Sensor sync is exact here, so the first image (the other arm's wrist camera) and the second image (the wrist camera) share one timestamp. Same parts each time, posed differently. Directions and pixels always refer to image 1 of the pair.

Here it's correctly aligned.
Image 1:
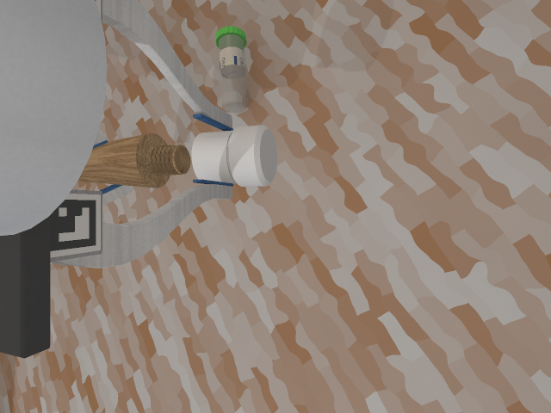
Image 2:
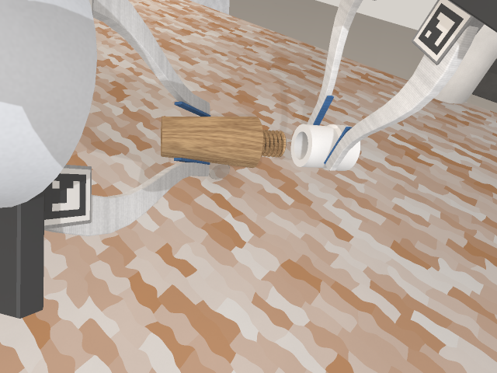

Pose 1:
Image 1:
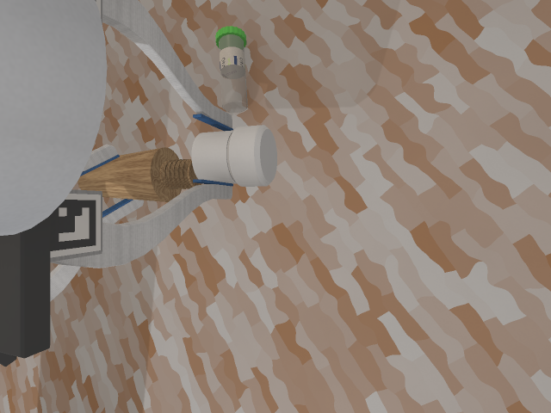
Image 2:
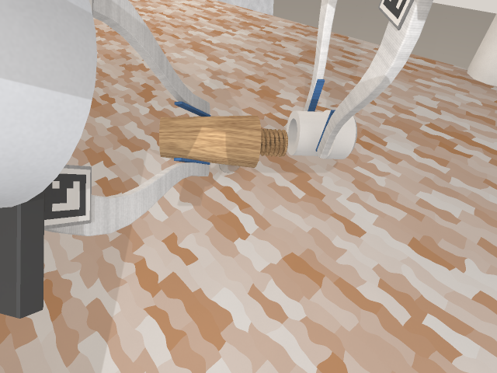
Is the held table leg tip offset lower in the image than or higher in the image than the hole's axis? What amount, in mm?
lower, 7 mm

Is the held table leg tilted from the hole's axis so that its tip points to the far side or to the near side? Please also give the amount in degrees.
far side, 2 deg

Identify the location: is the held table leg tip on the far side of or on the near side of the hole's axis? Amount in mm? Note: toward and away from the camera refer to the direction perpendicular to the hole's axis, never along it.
far side, 1 mm

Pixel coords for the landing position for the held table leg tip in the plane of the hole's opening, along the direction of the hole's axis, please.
x=207, y=173

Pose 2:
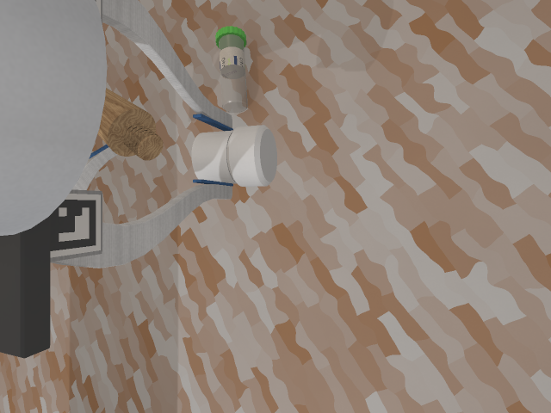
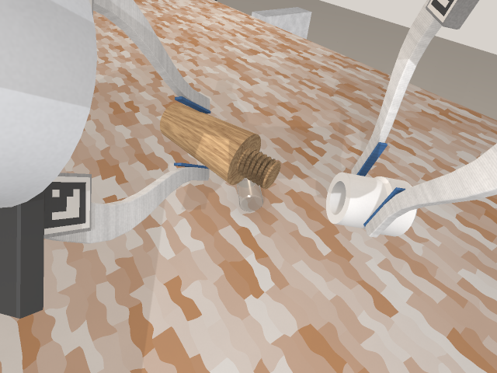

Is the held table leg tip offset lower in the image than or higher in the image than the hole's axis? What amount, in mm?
higher, 7 mm

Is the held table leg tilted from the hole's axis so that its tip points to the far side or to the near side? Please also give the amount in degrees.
near side, 15 deg

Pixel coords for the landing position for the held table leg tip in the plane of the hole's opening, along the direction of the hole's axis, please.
x=205, y=145

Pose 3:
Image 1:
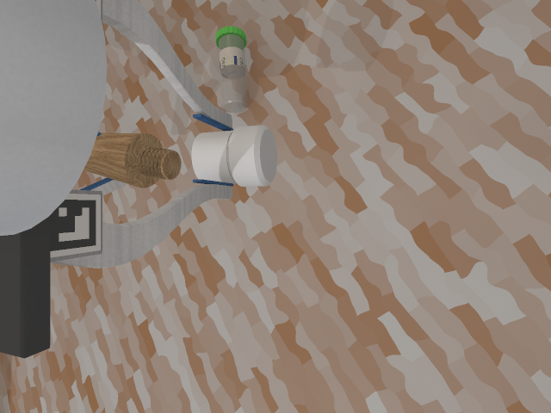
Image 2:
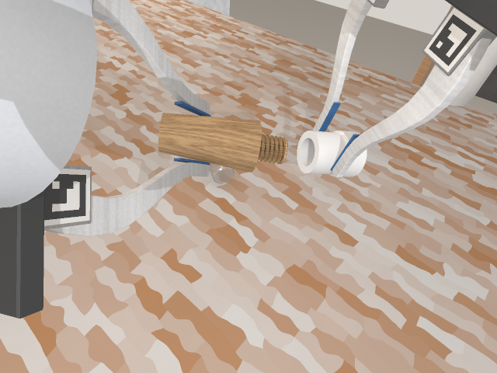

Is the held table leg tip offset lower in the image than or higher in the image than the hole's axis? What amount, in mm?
lower, 3 mm

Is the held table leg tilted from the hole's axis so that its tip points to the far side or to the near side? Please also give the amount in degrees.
near side, 4 deg

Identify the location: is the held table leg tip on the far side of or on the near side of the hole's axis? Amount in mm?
near side, 3 mm

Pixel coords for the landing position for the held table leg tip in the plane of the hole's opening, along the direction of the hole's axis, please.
x=202, y=164
